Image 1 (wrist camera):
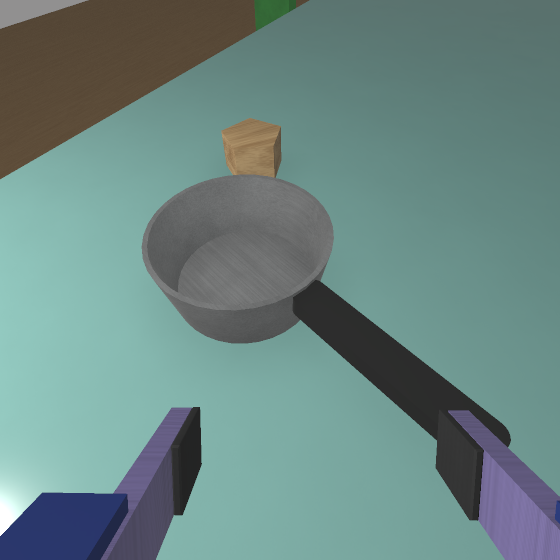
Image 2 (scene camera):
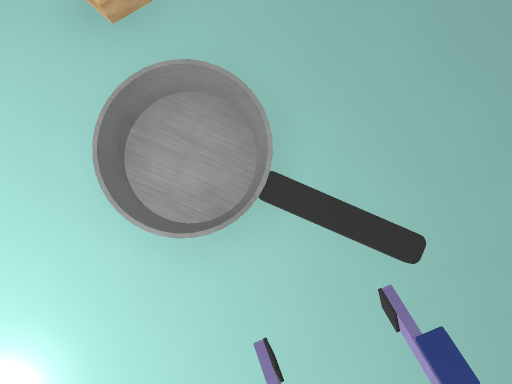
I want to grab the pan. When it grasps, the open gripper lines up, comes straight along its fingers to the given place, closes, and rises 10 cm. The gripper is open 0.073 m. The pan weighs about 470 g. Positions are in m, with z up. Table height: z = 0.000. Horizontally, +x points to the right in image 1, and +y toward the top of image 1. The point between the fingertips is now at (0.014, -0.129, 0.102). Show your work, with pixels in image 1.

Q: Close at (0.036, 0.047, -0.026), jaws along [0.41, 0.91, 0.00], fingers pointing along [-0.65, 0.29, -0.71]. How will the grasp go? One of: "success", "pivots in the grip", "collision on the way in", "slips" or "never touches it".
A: Open fingertips: (303, 297) and (331, 242)
Their height above the table: -0.026 m
Way in: a finger hits the table at (376, 232).
Answer: collision on the way in
